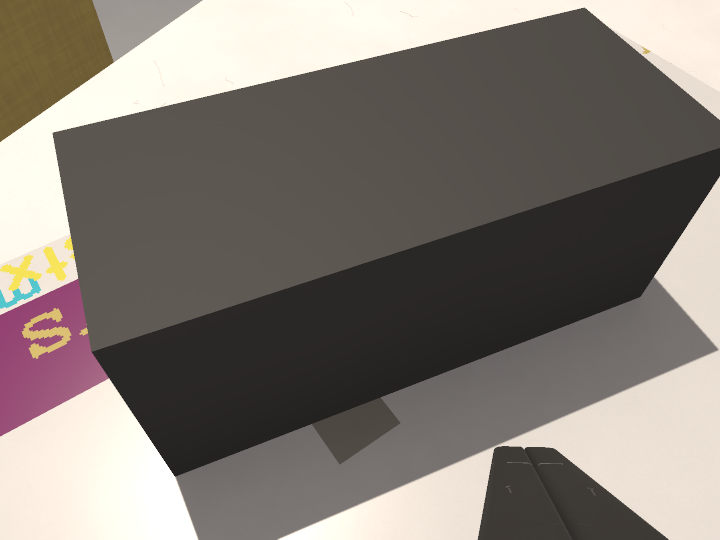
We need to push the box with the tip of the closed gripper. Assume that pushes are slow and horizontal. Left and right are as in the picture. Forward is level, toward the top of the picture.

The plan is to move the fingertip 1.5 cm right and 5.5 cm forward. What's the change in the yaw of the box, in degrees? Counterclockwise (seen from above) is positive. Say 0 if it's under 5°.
14

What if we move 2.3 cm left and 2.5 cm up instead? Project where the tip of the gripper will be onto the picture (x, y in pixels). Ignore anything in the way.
(433, 407)

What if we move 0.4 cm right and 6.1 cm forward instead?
(503, 244)

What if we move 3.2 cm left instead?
(378, 455)
